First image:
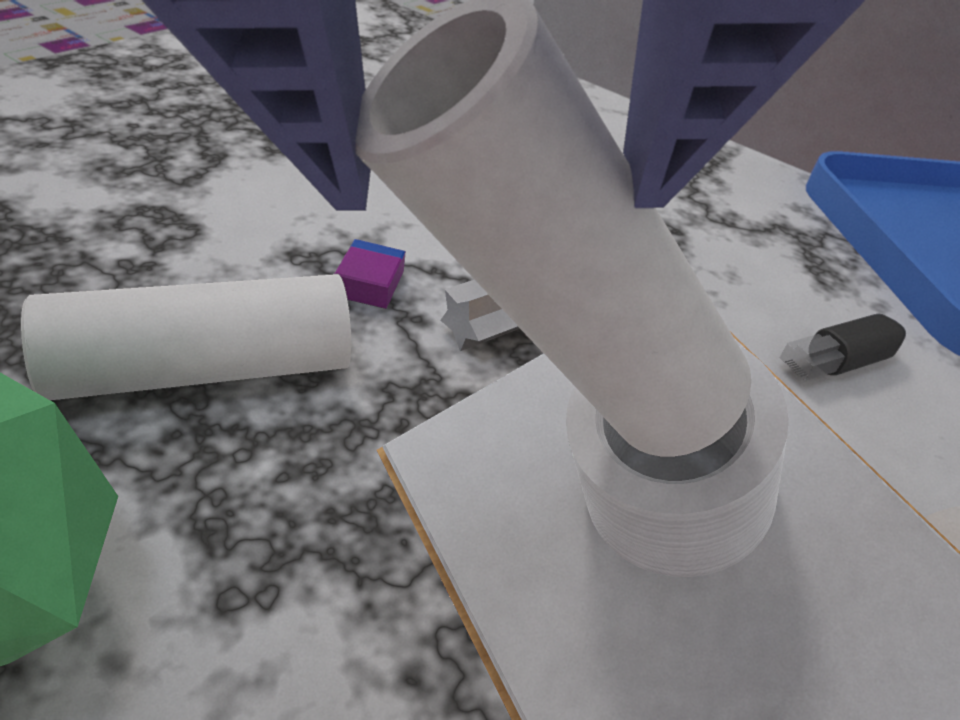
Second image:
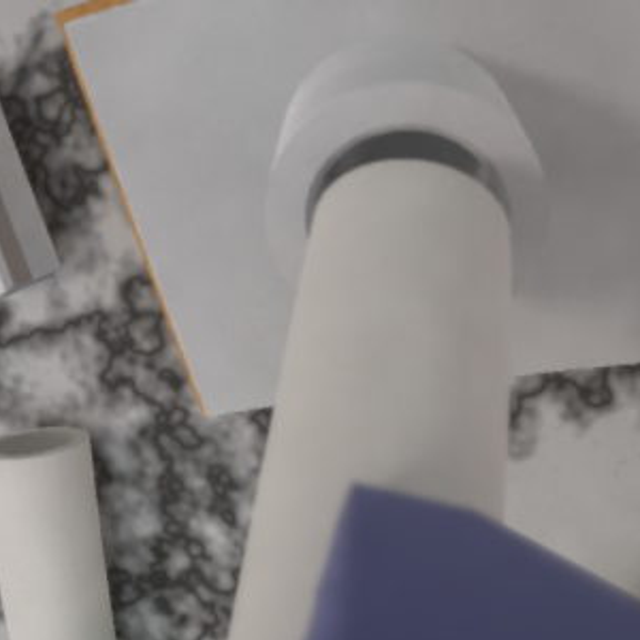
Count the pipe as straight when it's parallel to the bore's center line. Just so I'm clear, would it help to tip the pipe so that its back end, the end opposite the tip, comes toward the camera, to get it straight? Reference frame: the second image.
Yes
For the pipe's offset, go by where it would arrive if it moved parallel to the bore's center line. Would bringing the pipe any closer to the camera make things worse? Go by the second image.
Yes
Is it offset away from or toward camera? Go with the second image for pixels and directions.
Toward
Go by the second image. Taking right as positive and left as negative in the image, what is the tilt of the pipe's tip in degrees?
8.4°
